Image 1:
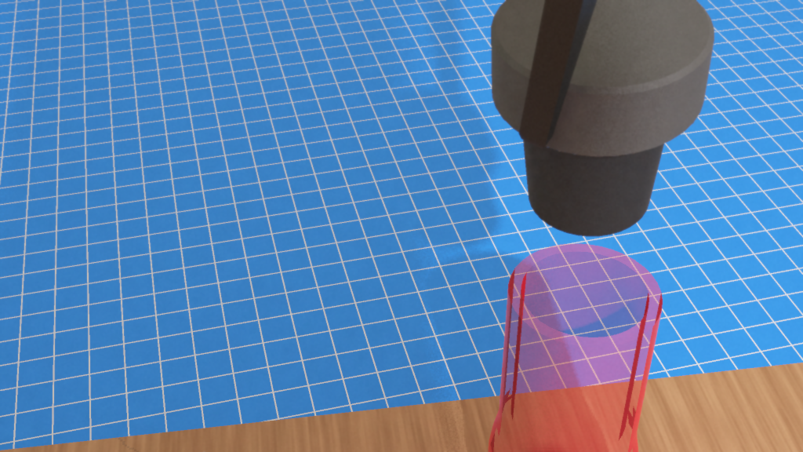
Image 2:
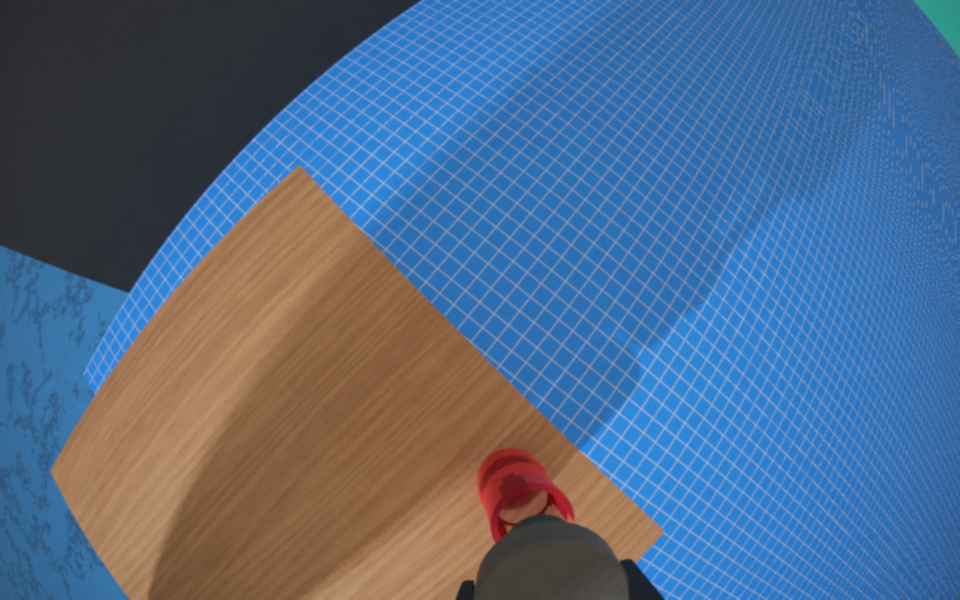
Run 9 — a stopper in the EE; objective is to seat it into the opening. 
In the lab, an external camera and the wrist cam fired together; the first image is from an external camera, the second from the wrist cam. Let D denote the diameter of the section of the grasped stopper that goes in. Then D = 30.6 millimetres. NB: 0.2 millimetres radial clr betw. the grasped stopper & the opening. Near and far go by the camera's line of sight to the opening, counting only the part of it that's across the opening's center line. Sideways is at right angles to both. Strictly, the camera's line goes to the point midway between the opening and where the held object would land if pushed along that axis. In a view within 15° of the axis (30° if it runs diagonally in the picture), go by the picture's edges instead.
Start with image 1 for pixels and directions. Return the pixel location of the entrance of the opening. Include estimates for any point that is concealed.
[584, 292]
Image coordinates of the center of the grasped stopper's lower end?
[588, 194]
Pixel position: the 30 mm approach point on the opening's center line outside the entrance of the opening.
[598, 194]
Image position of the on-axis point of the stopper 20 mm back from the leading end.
[593, 124]
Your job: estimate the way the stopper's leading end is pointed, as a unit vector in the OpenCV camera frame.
[0.07, 0.72, 0.69]
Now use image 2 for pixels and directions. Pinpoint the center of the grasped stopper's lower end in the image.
[541, 547]
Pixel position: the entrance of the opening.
[533, 523]
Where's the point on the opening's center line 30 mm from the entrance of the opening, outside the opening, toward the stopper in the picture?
[547, 548]
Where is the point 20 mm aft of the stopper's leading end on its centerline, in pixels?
[545, 570]
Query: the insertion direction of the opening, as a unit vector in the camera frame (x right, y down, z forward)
[-0.05, 0.19, 0.98]
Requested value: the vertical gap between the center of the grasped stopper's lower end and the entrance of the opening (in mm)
31.0
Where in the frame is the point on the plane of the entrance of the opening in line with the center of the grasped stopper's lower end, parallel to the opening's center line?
[527, 520]
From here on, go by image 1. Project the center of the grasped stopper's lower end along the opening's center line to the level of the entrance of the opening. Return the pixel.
[575, 295]
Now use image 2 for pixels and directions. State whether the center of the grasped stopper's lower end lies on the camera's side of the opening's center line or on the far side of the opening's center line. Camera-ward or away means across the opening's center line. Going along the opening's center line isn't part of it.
camera's side
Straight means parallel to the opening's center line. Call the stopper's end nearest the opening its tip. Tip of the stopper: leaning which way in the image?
Right
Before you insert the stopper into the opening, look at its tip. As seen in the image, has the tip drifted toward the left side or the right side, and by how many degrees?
The right side, 6 degrees
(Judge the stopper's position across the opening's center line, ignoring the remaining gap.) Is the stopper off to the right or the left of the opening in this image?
The left
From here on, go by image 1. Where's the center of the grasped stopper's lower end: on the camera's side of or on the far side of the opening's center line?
camera's side
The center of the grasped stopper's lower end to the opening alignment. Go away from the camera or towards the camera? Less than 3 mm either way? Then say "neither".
neither
